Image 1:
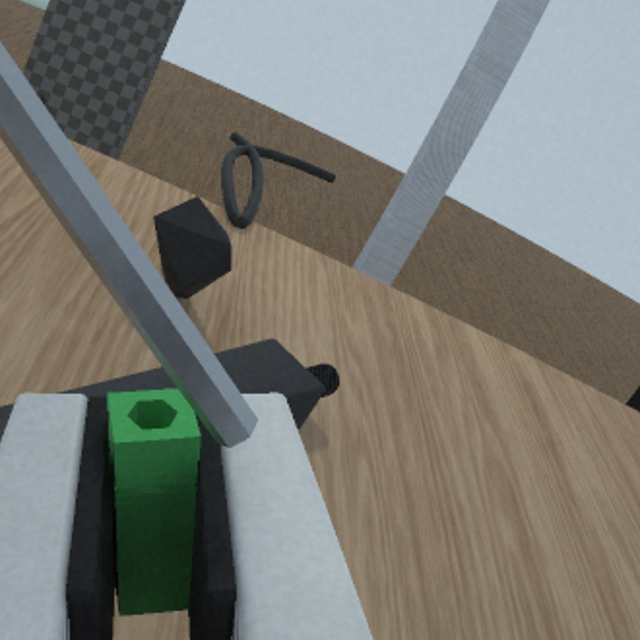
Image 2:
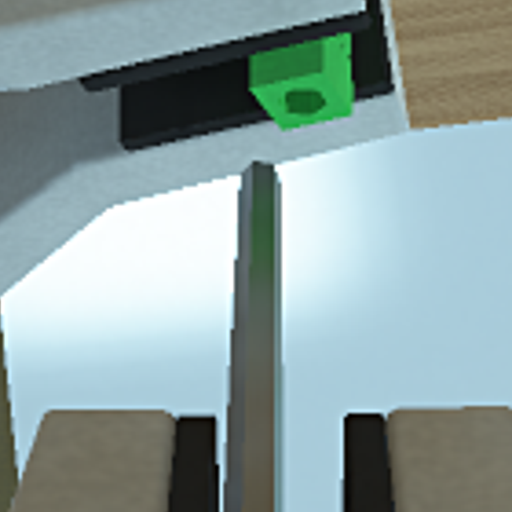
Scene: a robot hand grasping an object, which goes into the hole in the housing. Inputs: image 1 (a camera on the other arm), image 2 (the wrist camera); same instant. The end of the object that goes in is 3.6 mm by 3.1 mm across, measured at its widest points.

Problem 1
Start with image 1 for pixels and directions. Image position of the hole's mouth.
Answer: (152, 414)
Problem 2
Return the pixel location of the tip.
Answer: (238, 433)
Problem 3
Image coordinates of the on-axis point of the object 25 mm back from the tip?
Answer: (42, 150)
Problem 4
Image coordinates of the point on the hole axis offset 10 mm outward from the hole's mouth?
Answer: (154, 310)
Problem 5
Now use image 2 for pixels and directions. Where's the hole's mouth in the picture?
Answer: (302, 102)
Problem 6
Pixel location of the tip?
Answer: (260, 177)
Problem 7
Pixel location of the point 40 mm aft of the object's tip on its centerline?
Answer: (254, 456)
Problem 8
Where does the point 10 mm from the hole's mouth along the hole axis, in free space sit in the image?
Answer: (303, 210)
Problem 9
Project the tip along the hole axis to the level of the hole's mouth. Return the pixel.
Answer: (260, 151)
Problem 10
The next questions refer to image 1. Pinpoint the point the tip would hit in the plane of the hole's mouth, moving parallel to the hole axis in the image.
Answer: (236, 459)
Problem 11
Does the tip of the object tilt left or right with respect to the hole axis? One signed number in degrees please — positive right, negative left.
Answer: +34
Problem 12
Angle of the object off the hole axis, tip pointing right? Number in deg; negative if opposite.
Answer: +34
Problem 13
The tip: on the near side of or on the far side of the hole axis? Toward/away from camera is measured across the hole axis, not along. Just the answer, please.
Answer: near side
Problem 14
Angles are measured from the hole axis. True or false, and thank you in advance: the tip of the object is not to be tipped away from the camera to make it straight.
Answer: False
